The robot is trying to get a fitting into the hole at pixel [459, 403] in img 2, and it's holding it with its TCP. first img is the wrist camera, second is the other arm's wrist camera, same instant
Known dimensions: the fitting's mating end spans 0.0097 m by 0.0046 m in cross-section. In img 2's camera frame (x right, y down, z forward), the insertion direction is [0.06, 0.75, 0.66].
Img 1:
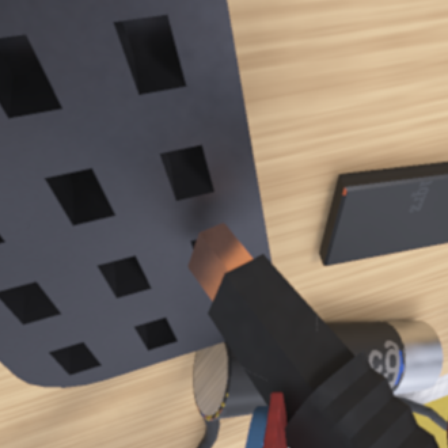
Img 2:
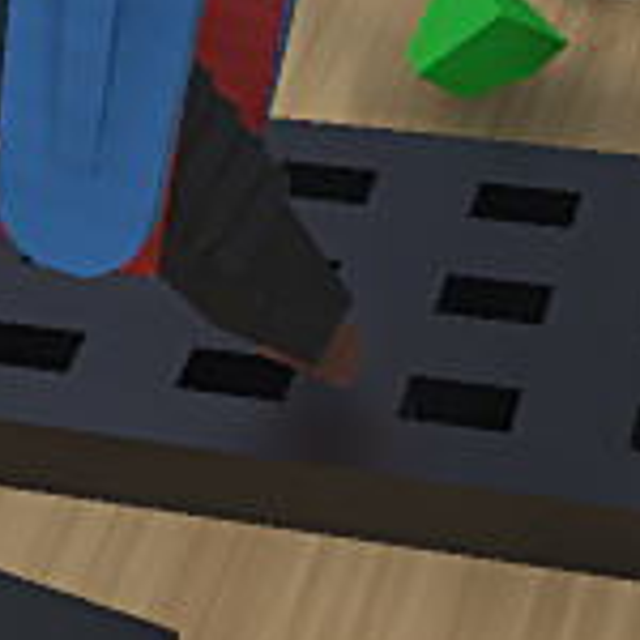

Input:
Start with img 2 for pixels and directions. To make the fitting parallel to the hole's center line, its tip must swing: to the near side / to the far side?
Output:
Near side

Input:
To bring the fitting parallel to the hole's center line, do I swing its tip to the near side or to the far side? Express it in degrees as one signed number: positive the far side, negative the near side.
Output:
-18

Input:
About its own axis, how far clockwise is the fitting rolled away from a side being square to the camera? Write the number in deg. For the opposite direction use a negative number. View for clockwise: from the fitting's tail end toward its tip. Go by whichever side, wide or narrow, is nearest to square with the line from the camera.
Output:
-22

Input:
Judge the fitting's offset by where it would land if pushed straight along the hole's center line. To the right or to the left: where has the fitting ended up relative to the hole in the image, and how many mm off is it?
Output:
To the left, 12.7 mm

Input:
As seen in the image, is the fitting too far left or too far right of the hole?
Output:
Too far left

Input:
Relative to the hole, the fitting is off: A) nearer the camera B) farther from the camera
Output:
B

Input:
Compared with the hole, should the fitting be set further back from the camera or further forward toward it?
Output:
Further forward

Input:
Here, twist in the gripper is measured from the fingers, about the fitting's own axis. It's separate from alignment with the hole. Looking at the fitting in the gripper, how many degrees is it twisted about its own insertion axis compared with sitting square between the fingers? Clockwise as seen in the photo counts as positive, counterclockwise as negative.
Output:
31°

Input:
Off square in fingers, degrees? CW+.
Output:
+31°

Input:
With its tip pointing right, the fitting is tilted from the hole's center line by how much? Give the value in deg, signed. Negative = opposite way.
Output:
+18

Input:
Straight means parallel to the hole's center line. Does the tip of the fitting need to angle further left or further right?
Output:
Further left

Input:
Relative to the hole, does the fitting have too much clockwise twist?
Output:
Yes.
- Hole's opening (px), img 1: [188, 173]
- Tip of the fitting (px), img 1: [205, 244]
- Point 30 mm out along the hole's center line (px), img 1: [222, 353]
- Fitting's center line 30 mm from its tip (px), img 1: [316, 390]
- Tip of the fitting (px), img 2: [319, 353]
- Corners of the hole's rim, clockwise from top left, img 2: [410, 374], [523, 389], [509, 433], [395, 418]
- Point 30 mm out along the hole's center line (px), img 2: [441, 155]
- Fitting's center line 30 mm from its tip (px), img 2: [184, 200]
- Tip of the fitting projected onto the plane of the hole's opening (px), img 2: [323, 381]
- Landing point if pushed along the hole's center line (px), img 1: [201, 227]
